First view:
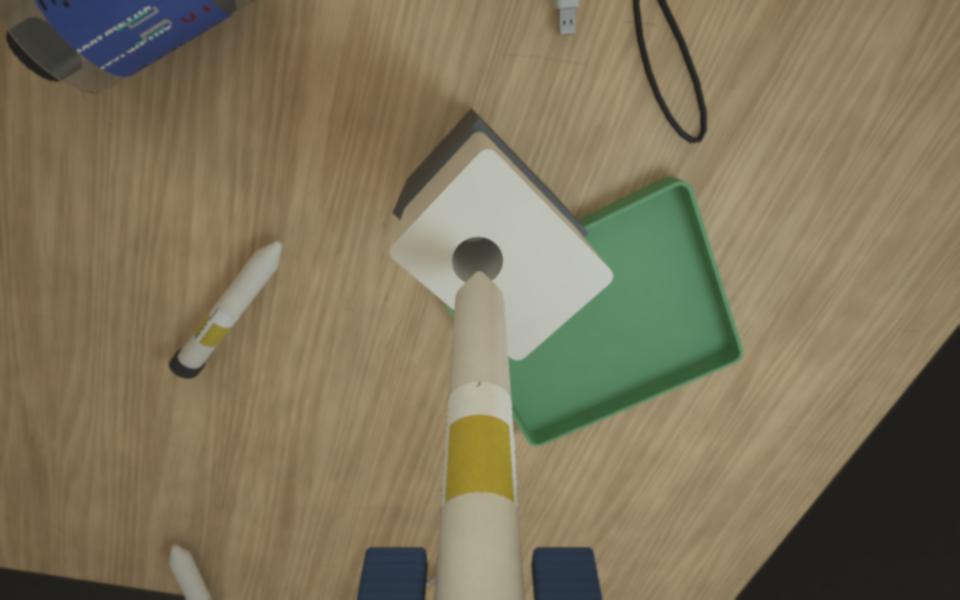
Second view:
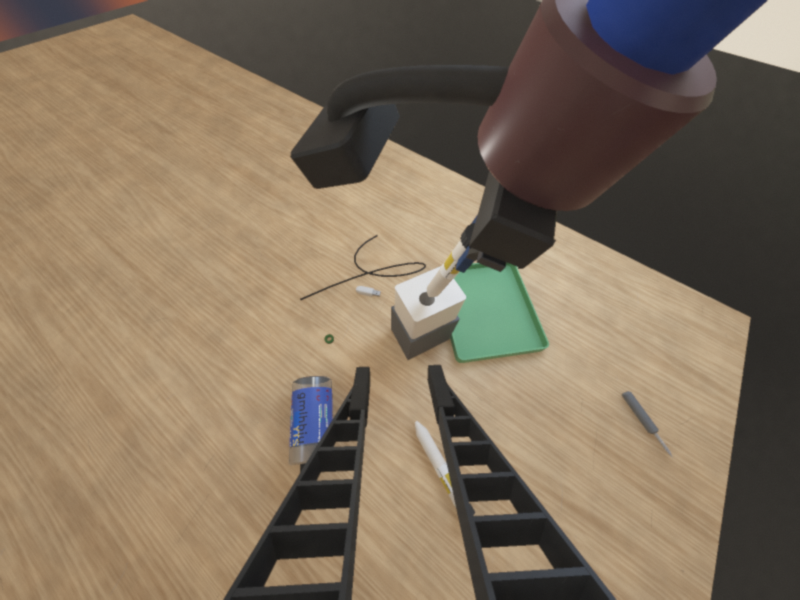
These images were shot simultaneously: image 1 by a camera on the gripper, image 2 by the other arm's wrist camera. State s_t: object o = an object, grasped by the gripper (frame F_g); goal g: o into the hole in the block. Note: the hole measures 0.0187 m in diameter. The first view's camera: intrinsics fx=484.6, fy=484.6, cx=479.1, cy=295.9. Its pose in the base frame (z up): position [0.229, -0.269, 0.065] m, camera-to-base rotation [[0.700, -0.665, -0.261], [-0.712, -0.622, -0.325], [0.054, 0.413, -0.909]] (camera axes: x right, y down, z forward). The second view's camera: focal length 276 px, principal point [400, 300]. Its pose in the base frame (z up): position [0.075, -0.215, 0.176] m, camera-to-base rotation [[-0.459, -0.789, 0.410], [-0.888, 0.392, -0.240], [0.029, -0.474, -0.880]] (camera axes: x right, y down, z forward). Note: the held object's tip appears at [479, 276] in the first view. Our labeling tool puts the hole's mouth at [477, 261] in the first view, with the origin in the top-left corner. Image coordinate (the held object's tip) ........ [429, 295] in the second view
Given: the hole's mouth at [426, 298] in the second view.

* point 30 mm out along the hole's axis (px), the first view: [482, 295]
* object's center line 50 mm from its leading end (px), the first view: [479, 381]
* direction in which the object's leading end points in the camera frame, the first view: [0.00, -0.59, 0.81]
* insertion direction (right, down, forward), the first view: [-0.05, -0.41, 0.91]
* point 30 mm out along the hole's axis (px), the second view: [430, 285]
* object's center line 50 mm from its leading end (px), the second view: [445, 275]
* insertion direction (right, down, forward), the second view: [-0.03, 0.47, 0.88]
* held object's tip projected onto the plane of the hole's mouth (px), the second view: [428, 299]
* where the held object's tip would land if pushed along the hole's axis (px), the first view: [478, 266]
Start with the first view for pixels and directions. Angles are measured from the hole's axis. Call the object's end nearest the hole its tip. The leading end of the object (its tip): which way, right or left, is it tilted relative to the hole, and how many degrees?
Right, 4.5°
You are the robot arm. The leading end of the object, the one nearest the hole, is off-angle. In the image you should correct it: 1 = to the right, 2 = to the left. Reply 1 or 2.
2
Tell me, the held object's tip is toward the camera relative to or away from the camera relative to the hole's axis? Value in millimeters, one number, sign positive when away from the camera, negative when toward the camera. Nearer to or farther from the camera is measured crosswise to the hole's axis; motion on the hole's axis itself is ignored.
2.1
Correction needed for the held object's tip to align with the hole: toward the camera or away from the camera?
toward
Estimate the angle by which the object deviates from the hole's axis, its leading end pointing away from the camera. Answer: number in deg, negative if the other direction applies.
-11.0
